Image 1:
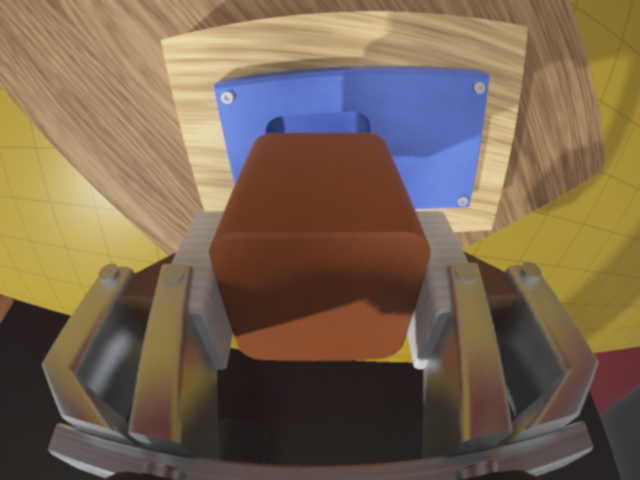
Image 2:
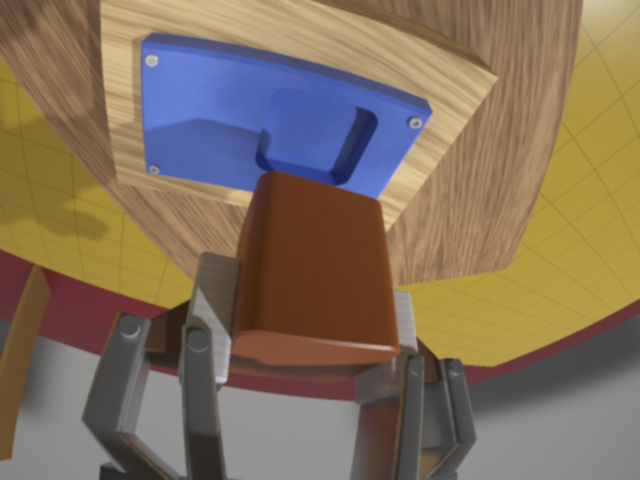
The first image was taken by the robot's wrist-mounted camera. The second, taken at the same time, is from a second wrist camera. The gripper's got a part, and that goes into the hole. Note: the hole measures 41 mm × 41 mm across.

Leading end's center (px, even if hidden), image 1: (319, 191)
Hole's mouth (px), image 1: (320, 161)
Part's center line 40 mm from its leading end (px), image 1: (319, 288)
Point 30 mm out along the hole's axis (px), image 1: (320, 200)
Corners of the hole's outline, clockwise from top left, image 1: (263, 118), (370, 110), (370, 200), (277, 206)
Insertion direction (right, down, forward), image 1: [0.00, -0.63, 0.78]
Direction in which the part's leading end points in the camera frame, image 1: [0.00, -0.63, 0.78]
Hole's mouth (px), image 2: (313, 142)
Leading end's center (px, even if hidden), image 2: (305, 223)
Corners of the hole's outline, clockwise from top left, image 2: (273, 84), (383, 114), (344, 188), (252, 168)
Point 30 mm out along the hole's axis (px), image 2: (312, 198)
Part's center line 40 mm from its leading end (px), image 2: (302, 341)
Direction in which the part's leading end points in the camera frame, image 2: [0.00, -0.81, 0.59]
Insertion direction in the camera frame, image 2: [0.00, -0.81, 0.59]
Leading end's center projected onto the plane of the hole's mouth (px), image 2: (308, 154)
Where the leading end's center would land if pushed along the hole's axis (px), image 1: (319, 146)

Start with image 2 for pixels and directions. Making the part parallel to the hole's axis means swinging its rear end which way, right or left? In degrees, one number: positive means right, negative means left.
0

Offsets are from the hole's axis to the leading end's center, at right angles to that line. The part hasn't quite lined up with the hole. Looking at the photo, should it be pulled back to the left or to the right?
It should be pulled back to the right.

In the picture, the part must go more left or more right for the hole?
More right

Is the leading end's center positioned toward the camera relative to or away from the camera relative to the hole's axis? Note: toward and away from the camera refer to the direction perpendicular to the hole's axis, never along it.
Away

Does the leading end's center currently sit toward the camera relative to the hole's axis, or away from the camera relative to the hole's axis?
Away

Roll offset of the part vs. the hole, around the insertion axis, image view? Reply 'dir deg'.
cw 4

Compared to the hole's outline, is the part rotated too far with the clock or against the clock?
with
